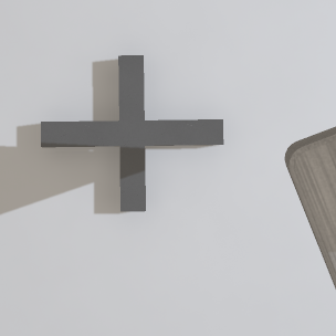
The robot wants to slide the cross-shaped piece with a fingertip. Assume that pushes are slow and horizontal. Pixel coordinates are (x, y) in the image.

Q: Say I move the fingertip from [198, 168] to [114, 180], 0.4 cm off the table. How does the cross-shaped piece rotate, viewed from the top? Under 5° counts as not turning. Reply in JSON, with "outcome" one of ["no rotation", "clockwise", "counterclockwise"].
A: {"outcome": "clockwise"}
